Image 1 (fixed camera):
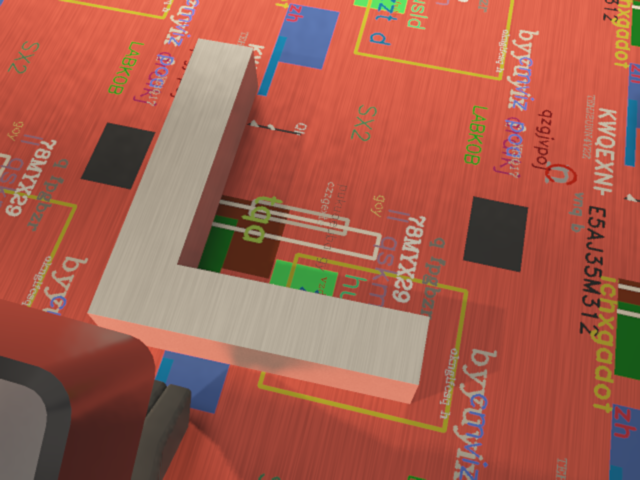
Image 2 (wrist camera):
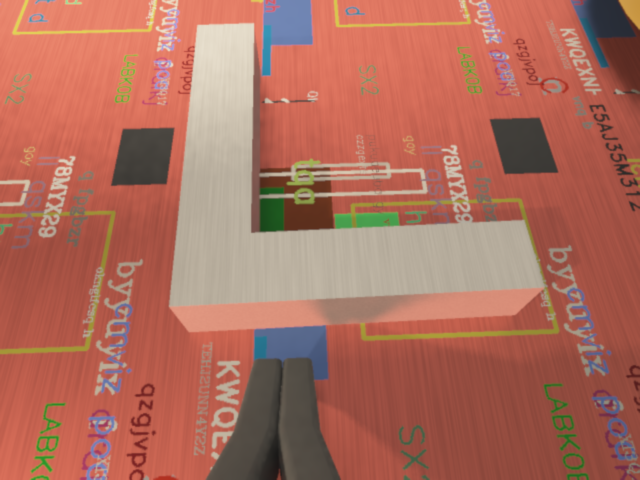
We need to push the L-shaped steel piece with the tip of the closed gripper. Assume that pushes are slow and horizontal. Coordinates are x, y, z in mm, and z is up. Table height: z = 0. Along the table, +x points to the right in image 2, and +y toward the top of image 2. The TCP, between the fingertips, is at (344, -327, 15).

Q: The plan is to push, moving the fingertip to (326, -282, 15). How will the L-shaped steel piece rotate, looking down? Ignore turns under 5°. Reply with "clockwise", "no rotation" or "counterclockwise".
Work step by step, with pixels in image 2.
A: The push goes from (283, 381) to (240, 253).
In image 2, it goes mostly up.
The center of mass is at (287, 205).
The push's line passes left of the center of mass.
Pushing up, left of the center of mass, turns it clockwise.
Answer: clockwise

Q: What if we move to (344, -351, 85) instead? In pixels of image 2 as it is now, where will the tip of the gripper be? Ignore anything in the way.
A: (250, 442)

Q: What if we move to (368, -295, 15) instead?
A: (357, 287)

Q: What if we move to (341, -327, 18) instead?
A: (275, 380)
